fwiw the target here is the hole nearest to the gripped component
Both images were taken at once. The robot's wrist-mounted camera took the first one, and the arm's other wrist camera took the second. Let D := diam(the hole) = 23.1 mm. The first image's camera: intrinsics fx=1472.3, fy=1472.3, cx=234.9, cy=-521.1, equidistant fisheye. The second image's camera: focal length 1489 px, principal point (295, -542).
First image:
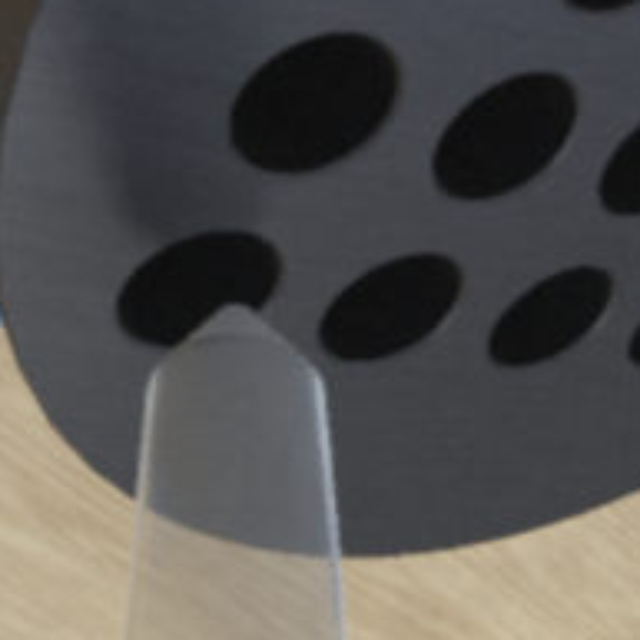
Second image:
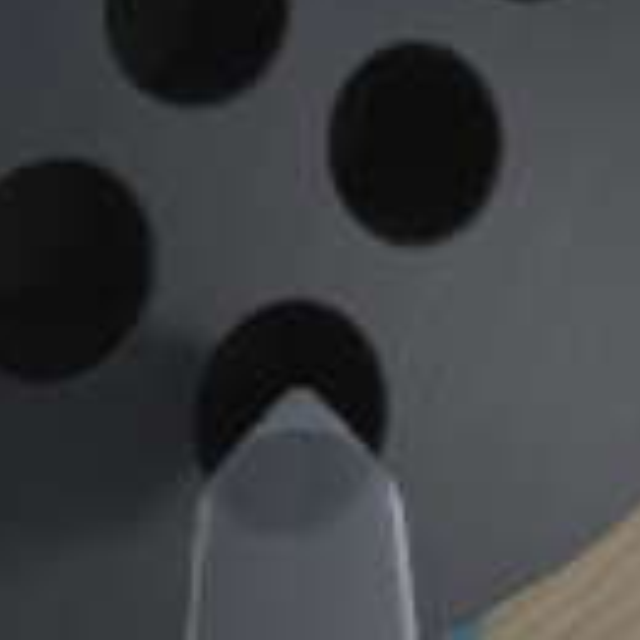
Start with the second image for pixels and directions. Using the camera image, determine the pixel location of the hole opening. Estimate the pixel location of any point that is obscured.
(292, 415)
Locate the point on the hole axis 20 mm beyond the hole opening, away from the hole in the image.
(348, 465)
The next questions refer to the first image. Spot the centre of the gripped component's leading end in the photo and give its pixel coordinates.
(235, 321)
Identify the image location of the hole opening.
(201, 294)
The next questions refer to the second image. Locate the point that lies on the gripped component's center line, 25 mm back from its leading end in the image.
(301, 576)
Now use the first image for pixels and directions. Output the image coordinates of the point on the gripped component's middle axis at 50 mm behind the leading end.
(235, 567)
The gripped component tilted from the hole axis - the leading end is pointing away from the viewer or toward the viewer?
Away
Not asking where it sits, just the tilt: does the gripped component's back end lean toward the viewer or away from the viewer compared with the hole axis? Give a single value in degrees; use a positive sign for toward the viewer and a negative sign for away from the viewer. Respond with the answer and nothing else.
22
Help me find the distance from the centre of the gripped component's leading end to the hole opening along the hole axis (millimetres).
7.4 mm
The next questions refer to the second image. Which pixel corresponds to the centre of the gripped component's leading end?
(300, 412)
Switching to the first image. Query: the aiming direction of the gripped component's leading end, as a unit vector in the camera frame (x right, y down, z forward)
[0.00, 0.00, 1.00]
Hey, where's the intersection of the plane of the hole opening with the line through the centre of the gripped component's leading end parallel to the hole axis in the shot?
(216, 284)
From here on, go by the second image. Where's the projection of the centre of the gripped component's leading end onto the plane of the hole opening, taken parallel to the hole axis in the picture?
(281, 395)
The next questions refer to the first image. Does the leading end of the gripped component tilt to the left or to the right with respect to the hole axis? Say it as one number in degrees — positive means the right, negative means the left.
14
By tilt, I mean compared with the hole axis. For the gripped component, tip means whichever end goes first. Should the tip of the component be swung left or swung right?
It should be swung left.
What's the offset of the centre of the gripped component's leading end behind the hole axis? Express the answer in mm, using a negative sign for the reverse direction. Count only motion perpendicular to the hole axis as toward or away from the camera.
-0.8
